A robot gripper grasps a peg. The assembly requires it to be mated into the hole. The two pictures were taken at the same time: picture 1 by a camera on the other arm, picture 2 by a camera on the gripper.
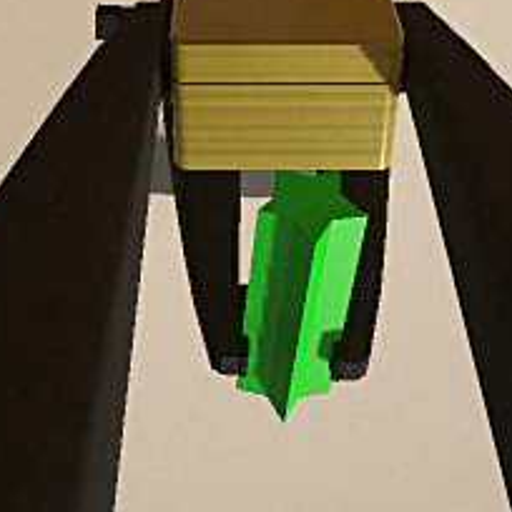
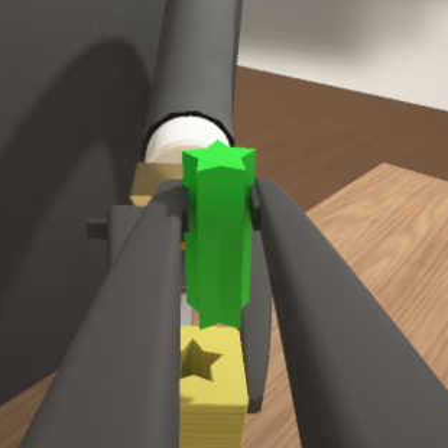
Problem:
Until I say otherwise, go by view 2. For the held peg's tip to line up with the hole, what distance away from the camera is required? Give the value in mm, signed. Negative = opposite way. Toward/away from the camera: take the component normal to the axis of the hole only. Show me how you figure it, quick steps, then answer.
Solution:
Leading end at (218, 309), hole at (193, 361)
Gap along the axis ≈ 23.7 mm
Pushed straight in, it lands at (213, 366)
Its miss has a component of 3.2 px closer to the camera
Scale that way ≈ 2.22 px/mm
Offset = 3.2 / 2.22 = 1.4 mm
=> 1.4
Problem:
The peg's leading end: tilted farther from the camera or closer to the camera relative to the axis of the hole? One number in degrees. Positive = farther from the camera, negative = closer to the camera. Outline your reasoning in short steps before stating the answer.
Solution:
If it were straight, the peg would be seen about 51° from end-on
It's seen about 46° from end-on
Its rear end leans 51 - 46 = 5° closer to the camera, so its leading end points farther from the camera
=> 5
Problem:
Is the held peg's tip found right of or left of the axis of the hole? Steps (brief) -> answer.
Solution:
Leading end at (218, 309), hole at (193, 361)
Gap along the axis ≈ 23.7 mm
Pushed straight in, it lands at (213, 366)
Its miss has a component of 20.0 px right
Scale that way ≈ 2.94 px/mm
Offset = 20.0 / 2.94 = 6.8 mm
=> Right
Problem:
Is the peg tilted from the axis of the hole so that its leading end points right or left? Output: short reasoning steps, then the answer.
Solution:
Leading end at (218, 309)
50 mm back along its center line: (219, 173)
If it were straight, that would be at (231, 167)
The difference has a component of 11.8 px left
At about 3.57 px/mm, that's 11.8 / 3.57 = 3.3 mm
Its rear end leans asin(3.3 / 50) = 4° that way, so its leading end points right
=> Right
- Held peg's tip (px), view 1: (311, 199)
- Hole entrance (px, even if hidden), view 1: (279, 103)
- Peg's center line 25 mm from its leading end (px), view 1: (296, 286)
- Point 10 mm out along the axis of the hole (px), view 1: (278, 149)
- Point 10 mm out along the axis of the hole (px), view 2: (195, 337)
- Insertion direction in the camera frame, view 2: [-0.06, 0.93, 0.37]
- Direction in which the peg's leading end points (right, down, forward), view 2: [0.01, 0.89, 0.45]
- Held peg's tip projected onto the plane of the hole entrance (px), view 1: (316, 96)
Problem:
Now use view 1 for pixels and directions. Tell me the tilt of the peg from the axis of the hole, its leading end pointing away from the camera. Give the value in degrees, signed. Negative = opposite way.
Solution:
-4
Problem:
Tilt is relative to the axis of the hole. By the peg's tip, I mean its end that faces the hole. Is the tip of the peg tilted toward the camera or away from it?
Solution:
toward
